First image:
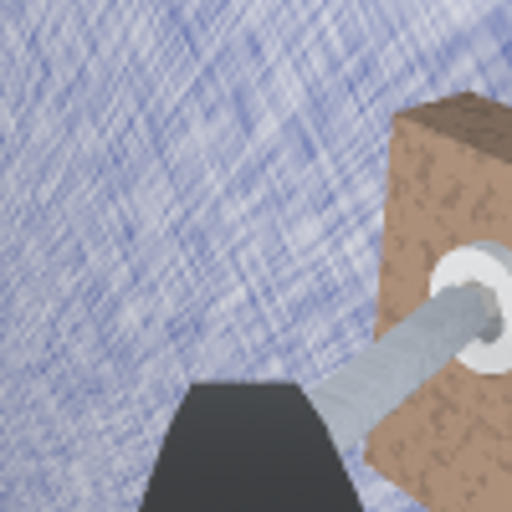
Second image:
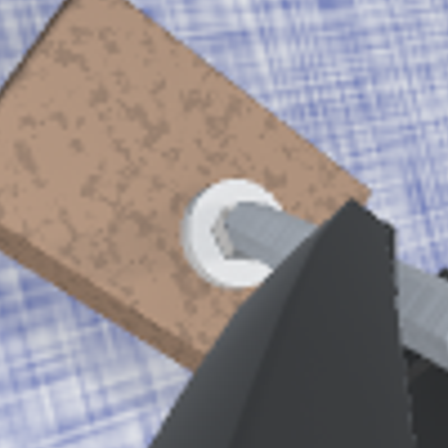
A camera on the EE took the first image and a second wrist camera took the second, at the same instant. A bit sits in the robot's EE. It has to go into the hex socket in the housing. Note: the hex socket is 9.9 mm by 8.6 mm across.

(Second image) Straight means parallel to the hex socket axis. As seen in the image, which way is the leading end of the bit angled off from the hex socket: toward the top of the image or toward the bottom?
top
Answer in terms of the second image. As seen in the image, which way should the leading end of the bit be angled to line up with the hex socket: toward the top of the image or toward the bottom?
bottom
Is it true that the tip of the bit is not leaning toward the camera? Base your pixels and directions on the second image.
Yes
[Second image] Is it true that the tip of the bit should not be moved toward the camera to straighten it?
No
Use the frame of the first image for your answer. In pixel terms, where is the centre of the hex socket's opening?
(476, 312)
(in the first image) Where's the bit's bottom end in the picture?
(462, 311)
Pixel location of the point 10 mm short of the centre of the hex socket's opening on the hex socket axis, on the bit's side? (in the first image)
(426, 334)
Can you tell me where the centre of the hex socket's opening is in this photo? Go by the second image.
(240, 232)
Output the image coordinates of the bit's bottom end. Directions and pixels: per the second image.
(247, 224)
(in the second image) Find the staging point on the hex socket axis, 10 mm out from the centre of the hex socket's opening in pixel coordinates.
(267, 224)
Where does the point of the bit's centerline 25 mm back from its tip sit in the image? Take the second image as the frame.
(301, 251)
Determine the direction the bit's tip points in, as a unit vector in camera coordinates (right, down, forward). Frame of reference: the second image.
[-0.44, -0.17, 0.88]
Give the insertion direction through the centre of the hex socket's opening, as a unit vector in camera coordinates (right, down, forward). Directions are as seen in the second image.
[-0.55, 0.13, 0.82]
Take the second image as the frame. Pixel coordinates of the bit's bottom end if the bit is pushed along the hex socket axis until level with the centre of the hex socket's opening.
(243, 225)
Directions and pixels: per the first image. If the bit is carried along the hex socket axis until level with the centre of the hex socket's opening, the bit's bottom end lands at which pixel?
(469, 308)
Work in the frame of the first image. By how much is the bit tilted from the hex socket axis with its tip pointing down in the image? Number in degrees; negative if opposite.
-9.4
